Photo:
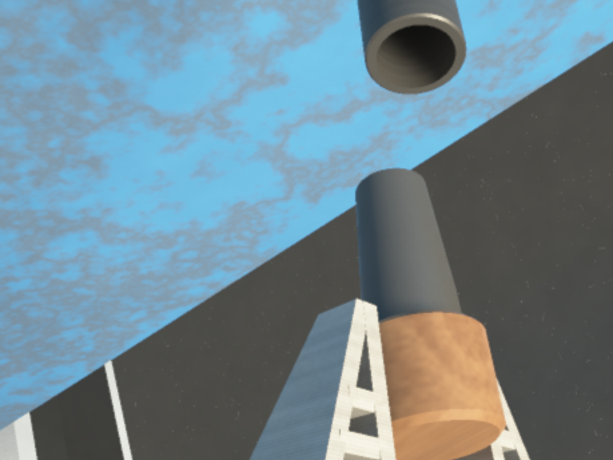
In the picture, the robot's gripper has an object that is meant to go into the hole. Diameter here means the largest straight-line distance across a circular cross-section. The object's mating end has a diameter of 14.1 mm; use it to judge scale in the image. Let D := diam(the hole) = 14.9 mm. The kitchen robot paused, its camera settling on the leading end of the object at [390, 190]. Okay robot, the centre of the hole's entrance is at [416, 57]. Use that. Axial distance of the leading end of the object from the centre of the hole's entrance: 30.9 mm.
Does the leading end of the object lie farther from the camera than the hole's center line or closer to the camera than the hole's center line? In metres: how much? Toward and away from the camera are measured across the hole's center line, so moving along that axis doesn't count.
closer, 0.001 m
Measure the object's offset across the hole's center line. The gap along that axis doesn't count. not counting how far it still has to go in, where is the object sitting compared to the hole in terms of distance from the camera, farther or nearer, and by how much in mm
nearer, 1 mm
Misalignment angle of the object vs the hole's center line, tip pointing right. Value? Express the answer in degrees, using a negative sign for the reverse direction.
-1
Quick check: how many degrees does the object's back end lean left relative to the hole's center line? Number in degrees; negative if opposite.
-1
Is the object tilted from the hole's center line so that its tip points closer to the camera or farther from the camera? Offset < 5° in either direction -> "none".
none
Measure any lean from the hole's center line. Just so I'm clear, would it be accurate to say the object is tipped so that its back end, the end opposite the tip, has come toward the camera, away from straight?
No
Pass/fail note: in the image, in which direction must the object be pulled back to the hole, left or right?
Right
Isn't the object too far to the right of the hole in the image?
No
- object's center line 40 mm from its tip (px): [431, 431]
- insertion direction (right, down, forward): [-0.12, -0.84, 0.53]
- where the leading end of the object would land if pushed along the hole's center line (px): [372, 58]
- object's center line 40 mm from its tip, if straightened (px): [423, 429]
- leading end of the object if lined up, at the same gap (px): [440, 188]
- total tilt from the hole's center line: 2°
